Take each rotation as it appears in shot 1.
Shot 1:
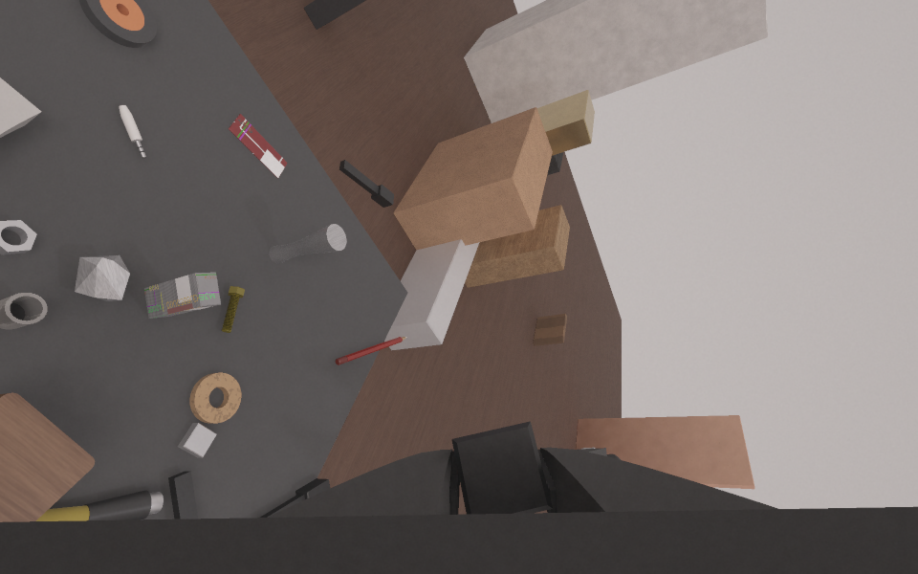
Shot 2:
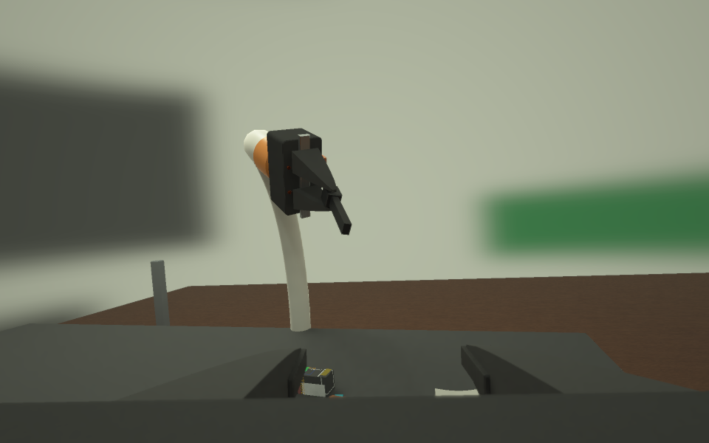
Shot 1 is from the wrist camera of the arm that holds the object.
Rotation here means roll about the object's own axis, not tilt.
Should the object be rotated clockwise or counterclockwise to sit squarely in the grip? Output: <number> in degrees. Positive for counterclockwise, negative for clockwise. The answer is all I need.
-11.0
